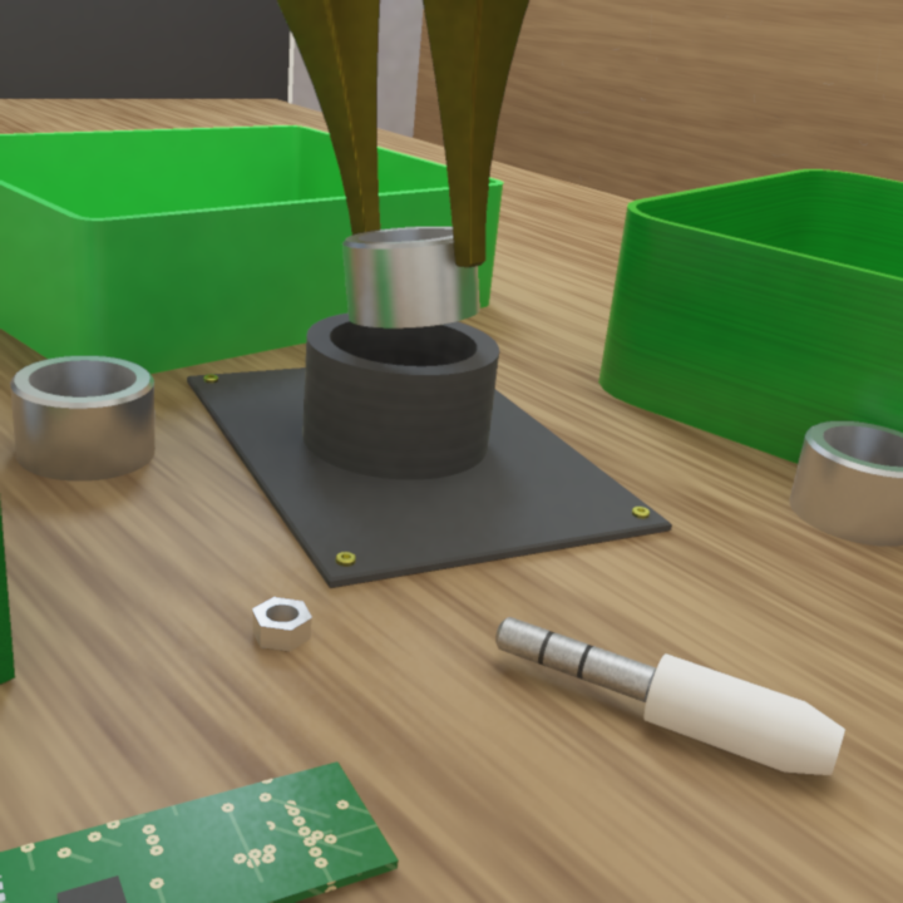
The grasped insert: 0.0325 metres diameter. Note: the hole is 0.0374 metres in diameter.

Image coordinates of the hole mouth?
[403, 340]
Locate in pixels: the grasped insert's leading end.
[414, 313]
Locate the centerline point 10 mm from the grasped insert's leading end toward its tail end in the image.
[411, 273]
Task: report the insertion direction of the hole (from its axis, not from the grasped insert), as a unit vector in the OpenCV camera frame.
[-0.10, 0.91, 0.41]
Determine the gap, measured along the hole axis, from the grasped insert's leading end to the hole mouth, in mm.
7.9
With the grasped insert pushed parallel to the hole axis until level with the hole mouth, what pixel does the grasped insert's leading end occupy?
[411, 343]
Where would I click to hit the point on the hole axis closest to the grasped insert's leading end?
[406, 310]
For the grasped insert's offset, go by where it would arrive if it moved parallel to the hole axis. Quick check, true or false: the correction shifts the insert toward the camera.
False
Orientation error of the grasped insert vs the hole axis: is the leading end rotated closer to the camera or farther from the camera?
closer
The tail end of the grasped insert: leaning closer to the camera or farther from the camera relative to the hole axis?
farther
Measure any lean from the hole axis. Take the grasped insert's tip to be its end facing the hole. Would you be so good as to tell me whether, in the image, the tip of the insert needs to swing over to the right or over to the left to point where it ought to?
It needs to swing 9° over to the left.
